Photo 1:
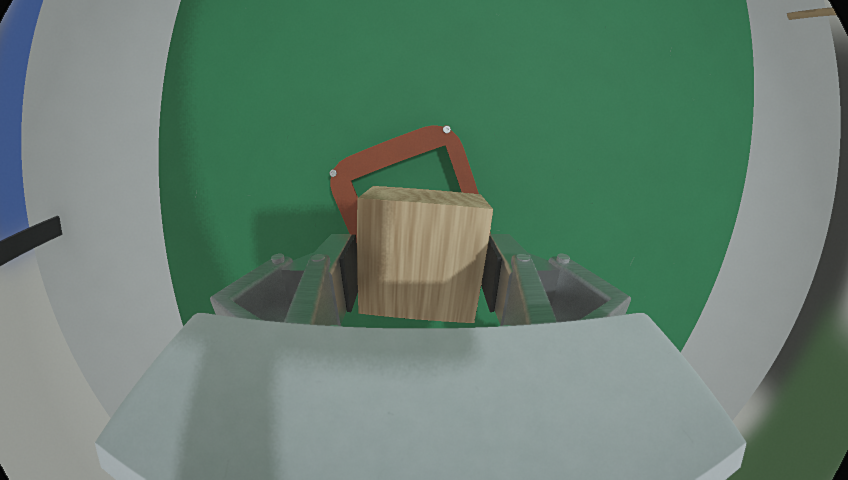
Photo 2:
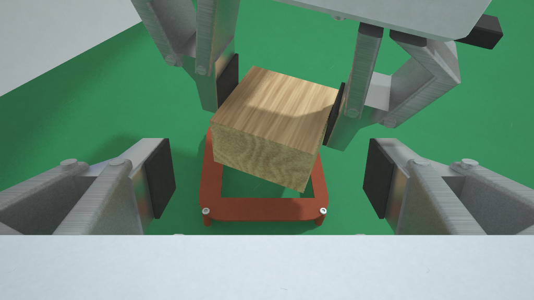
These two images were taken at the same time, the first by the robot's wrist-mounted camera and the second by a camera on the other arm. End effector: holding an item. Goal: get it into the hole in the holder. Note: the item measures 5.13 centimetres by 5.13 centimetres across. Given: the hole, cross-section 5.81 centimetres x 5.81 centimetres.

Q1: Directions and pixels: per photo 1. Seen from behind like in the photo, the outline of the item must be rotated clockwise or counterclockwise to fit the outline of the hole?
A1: counterclockwise

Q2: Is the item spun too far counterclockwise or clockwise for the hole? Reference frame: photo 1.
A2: Clockwise

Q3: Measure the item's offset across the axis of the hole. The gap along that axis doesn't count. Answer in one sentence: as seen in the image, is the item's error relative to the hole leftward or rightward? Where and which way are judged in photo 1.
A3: Its error is rightward.

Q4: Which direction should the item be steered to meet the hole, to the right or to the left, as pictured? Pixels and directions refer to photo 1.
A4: It should be steered to the left.

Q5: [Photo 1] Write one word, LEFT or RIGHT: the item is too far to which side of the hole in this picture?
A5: RIGHT

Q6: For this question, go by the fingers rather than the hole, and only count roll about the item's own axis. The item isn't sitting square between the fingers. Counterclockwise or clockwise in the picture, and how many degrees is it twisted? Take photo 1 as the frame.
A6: Clockwise, 4°

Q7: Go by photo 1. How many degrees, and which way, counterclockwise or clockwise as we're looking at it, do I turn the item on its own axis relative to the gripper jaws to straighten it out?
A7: 4 degrees counterclockwise

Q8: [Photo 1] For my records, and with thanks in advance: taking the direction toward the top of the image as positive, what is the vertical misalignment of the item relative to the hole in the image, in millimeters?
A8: -9.3 mm

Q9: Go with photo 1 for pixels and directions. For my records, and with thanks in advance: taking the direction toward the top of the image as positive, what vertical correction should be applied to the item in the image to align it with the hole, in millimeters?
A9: +9.3 mm

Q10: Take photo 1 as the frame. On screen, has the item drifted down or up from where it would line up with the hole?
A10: Down
